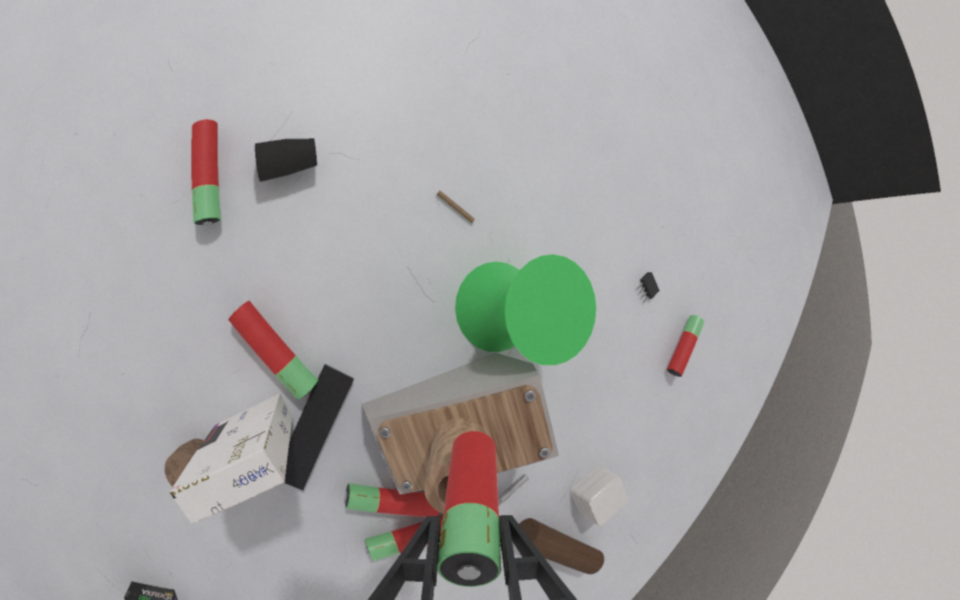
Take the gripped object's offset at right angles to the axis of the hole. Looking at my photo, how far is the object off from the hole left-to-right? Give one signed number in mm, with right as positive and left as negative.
+6.4 mm

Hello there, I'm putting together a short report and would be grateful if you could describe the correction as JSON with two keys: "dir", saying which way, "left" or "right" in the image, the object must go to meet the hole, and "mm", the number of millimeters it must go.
{"dir": "left", "mm": 6.4}

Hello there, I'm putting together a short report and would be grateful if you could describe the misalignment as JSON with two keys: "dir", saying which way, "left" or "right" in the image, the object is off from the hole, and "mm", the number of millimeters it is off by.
{"dir": "right", "mm": 6.4}

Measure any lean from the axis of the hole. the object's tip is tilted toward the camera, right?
yes

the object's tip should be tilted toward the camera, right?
no

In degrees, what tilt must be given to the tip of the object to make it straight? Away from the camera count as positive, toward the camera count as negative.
+5.5°

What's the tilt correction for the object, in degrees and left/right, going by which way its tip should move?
2.5° left

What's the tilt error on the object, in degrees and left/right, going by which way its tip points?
2.5° right

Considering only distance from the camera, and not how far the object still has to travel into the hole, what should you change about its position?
Move it farther from the camera

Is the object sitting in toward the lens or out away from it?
in

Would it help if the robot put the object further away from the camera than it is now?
Yes
